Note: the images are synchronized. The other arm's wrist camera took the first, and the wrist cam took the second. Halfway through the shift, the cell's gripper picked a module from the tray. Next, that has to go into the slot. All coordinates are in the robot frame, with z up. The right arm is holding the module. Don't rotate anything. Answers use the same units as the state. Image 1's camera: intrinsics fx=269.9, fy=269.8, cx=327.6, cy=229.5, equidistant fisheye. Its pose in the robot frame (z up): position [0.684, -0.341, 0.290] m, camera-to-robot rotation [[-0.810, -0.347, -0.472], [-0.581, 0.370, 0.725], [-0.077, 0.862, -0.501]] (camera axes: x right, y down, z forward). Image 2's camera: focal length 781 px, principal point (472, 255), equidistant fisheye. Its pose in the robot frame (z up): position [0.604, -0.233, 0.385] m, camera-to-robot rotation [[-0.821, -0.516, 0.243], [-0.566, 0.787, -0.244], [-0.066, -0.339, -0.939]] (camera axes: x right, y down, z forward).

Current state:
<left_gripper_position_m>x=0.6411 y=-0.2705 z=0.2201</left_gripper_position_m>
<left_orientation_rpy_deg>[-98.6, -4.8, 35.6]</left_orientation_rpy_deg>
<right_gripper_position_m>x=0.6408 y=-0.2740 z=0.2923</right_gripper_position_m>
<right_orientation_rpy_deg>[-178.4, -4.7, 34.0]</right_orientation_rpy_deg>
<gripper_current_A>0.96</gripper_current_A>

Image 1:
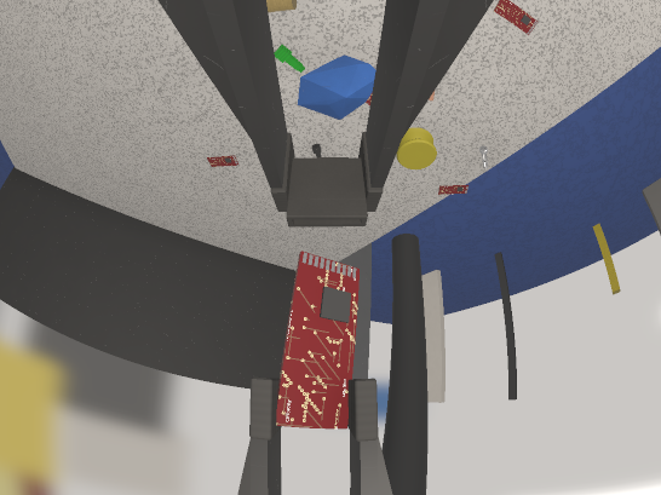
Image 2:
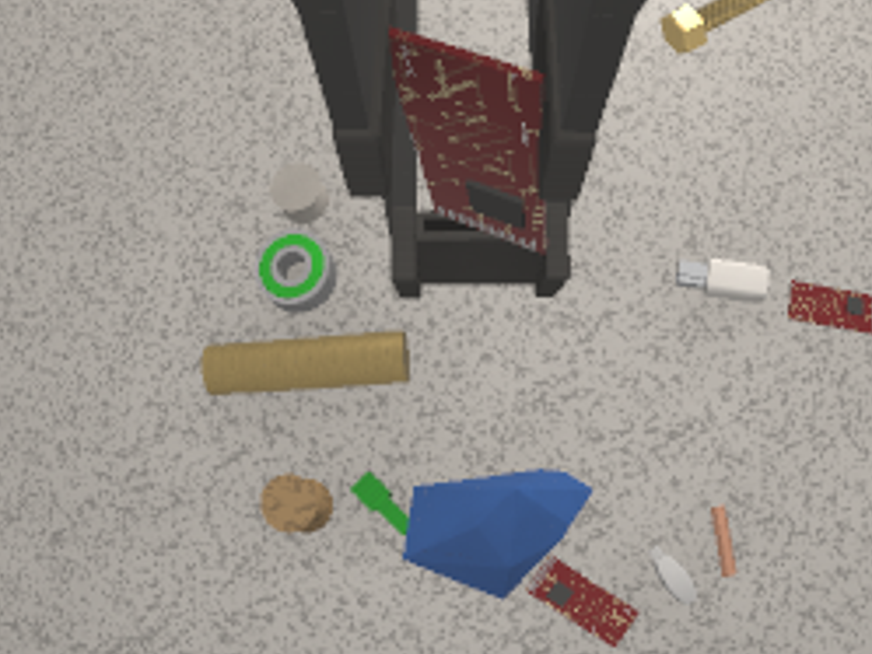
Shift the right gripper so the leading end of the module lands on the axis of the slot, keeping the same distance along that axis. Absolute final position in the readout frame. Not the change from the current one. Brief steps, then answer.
Now at x=0.6408 y=-0.2740 z=0.2923
Move by x=0.0044 y=-0.0041 z=0.0000
x: 0.6408 + 0.0044 = 0.6452
y: -0.2740 - 0.0041 = -0.2781
z: 0.2923 + 0.0000 = 0.2923
Answer: x=0.6452 y=-0.2781 z=0.2923
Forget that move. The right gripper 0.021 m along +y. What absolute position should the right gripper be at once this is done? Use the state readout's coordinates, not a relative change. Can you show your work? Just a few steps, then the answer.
Now at x=0.6408 y=-0.2740 z=0.2923
Move by x=0.0000 y=0.0210 z=0.0000
x: 0.6408 + 0.0000 = 0.6408
y: -0.2740 + 0.0210 = -0.2530
z: 0.2923 + 0.0000 = 0.2923
Answer: x=0.6408 y=-0.2530 z=0.2923
